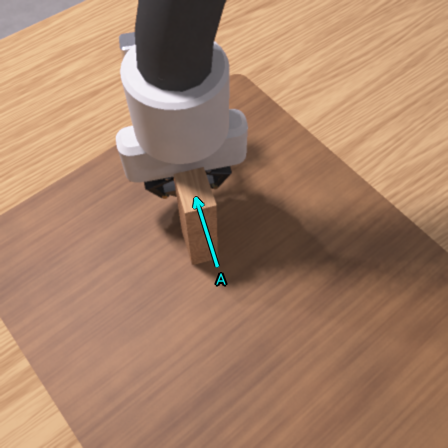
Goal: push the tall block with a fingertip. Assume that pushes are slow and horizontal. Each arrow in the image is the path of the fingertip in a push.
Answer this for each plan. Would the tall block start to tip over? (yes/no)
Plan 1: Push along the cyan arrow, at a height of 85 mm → yes
